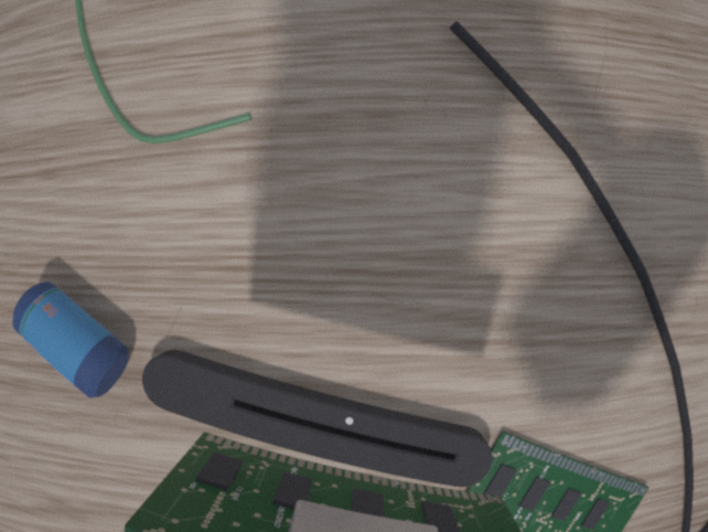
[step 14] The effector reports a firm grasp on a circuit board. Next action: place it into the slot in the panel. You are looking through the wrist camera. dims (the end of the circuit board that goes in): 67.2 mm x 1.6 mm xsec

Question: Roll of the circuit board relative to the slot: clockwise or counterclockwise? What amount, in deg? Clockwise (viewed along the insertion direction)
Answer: Counterclockwise, 1 degree
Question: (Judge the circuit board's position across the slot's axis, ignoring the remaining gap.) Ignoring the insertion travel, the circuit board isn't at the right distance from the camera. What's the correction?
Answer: Move it farther from the camera.
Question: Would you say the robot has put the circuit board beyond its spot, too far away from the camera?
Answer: No
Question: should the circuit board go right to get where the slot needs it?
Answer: no
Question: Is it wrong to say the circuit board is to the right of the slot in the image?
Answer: No
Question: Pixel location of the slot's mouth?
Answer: (345, 434)
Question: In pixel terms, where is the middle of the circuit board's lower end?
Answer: (354, 474)
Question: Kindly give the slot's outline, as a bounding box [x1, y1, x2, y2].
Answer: [235, 400, 454, 460]
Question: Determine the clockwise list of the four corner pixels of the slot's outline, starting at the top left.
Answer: (236, 400), (454, 454), (452, 460), (235, 406)
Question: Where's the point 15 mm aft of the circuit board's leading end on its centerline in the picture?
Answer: (353, 508)
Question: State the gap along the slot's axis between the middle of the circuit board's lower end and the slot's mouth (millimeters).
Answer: 36.7 mm
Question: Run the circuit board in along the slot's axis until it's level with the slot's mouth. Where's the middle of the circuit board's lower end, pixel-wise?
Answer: (355, 418)
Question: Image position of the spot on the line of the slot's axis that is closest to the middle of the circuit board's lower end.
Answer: (341, 494)
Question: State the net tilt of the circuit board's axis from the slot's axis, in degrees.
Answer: 0 degrees
